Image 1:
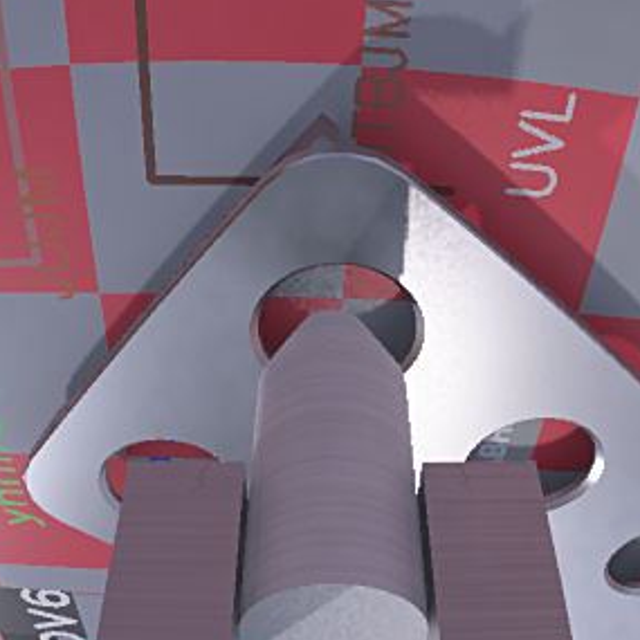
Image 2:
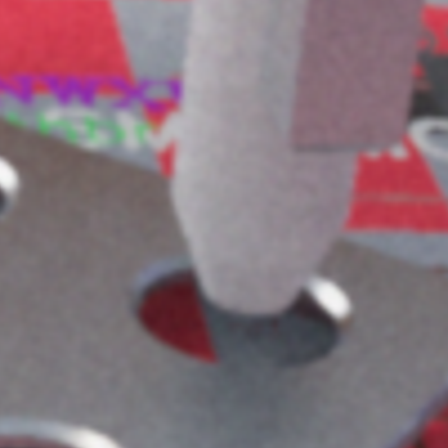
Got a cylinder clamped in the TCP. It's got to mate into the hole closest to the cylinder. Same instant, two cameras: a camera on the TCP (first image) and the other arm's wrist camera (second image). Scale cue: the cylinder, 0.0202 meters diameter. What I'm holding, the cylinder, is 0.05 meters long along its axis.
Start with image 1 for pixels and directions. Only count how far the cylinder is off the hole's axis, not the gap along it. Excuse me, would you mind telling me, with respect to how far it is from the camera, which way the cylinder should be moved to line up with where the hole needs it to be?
Farther from the camera
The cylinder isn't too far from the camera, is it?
No, it isn't.
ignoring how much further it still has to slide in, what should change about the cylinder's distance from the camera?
make it farther
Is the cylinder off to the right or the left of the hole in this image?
The left
